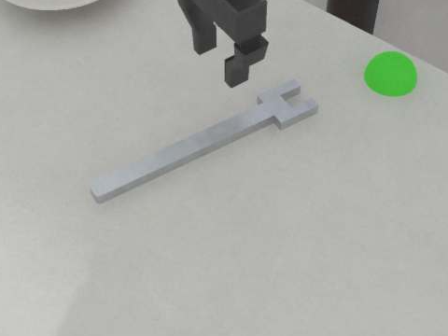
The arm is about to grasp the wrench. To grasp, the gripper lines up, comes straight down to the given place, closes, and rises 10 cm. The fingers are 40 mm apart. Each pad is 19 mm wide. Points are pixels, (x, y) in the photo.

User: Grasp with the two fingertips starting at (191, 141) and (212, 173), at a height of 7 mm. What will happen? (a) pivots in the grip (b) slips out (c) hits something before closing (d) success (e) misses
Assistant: c
